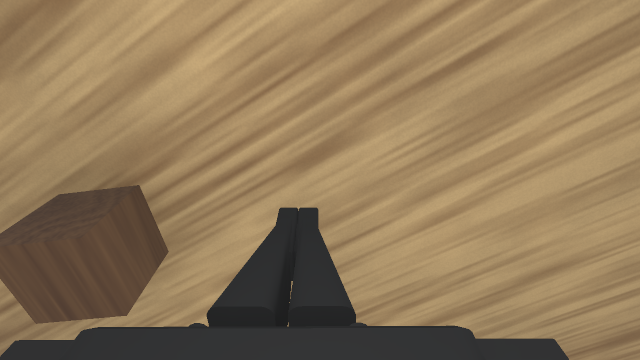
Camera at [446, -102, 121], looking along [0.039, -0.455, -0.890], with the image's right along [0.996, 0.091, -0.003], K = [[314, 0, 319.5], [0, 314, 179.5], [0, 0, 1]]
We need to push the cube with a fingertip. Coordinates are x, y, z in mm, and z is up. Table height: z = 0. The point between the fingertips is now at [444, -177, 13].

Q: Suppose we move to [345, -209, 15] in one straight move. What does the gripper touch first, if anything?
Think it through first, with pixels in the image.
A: Path of the gripper's tip: [299, 220] to [72, 265]
Height above the table: 13 mm to 15 mm
After 59 mm, a finger hits the cube at [118, 304].
Answer: The cube
